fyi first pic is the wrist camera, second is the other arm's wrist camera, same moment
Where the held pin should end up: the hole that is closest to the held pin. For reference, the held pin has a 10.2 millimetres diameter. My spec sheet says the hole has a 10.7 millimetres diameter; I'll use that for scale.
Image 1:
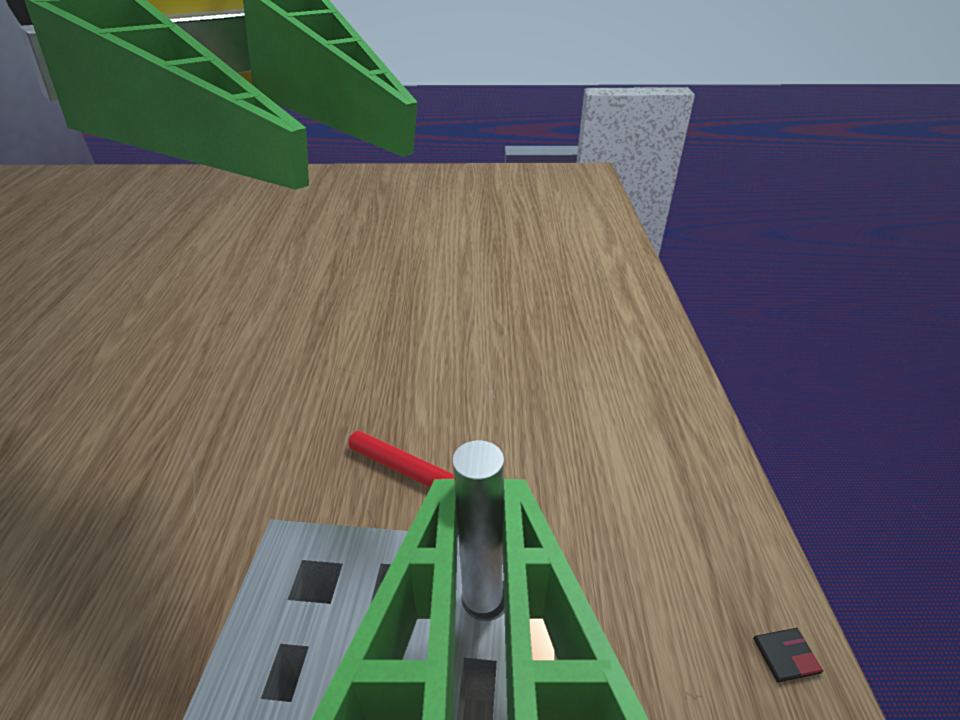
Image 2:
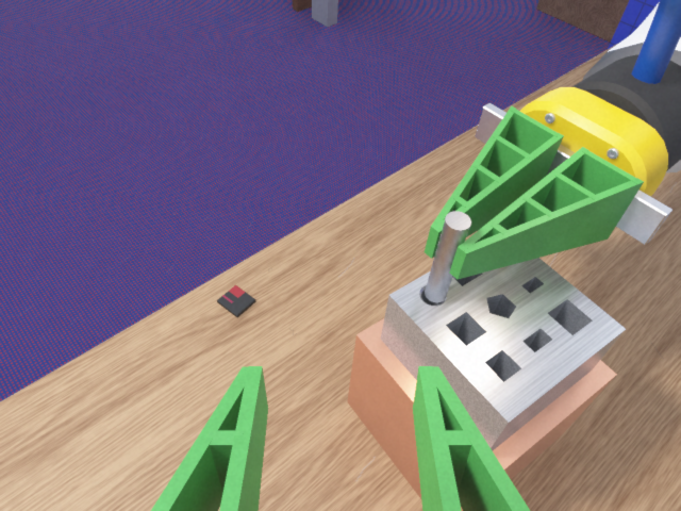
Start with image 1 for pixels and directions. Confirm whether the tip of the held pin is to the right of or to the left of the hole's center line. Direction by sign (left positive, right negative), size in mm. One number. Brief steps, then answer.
Tip at (482, 594), hole at (485, 596)
Gap along the axis ≈ 1.9 mm
Pushed straight in, it lands at (482, 597)
Its miss has a component of 3.4 px left
Scale that way ≈ 3.89 px/mm
Offset = 3.4 / 3.89 = 0.9 mm
=> 0.9
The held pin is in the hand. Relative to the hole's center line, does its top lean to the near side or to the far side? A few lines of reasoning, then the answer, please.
Tip at (482, 594)
50 mm back along its center line: (478, 460)
If it were straight, that would be at (483, 466)
The difference has a component of 6.4 px to the far side
At about 3.89 px/mm, that's 6.4 / 3.89 = 1.6 mm
Its top leans asin(1.6 / 50) = 2° that way, so its tip points to the near side
=> Far side
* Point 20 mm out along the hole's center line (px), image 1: (486, 553)
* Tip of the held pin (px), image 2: (435, 293)
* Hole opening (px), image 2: (432, 295)
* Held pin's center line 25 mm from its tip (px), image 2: (445, 260)
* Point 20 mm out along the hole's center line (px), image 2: (441, 268)
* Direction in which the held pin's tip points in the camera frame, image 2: [-0.04, 0.63, 0.78]
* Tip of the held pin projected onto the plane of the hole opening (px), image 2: (434, 296)
